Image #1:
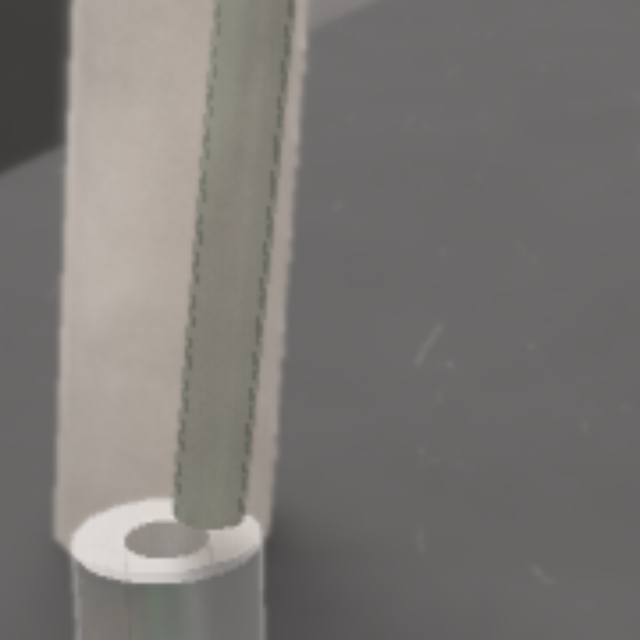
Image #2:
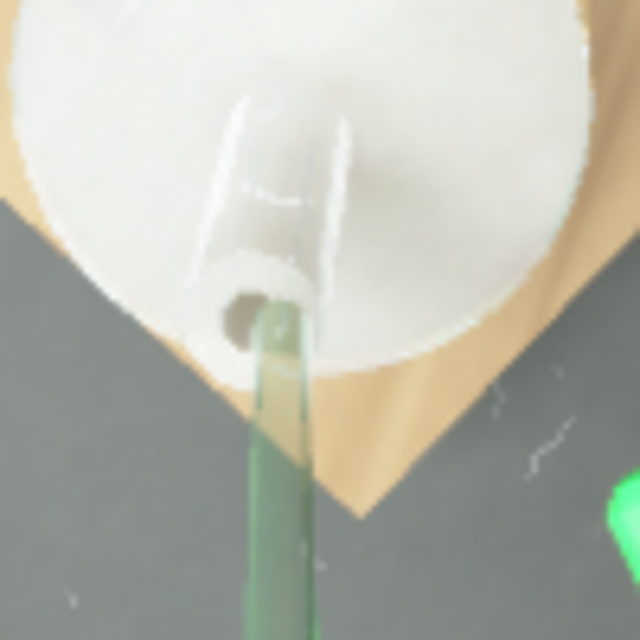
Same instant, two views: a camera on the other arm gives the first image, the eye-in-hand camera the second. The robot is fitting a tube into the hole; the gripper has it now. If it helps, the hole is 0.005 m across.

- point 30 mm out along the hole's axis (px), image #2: (204, 564)
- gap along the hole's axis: 1.9 mm
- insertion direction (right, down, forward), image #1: [0.00, 0.93, 0.37]
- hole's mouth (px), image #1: (167, 539)
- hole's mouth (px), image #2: (252, 322)
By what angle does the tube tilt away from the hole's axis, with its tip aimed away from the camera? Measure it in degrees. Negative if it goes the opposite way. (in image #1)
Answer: 0
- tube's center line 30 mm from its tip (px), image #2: (281, 541)
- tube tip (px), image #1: (208, 513)
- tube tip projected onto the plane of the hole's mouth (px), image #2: (283, 313)
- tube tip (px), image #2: (281, 326)
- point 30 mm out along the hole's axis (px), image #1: (142, 25)
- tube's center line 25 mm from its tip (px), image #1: (247, 88)
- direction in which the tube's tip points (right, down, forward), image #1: [-0.12, 0.93, 0.36]
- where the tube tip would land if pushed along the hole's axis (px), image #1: (209, 542)
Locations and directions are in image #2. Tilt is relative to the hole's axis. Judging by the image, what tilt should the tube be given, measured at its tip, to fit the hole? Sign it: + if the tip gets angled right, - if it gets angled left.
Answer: 4°
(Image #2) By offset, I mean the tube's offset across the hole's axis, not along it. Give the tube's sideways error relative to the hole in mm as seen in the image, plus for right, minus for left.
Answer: +2.2 mm
